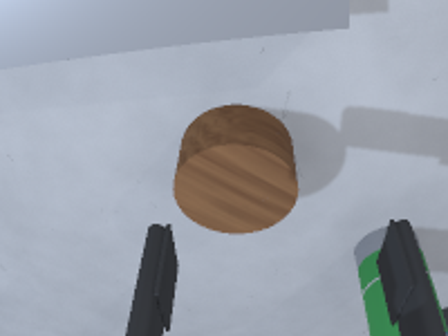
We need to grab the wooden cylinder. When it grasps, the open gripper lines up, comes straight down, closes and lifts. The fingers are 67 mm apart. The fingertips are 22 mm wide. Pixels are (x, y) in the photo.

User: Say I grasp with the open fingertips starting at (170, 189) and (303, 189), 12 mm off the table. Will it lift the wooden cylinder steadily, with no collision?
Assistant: Yes.
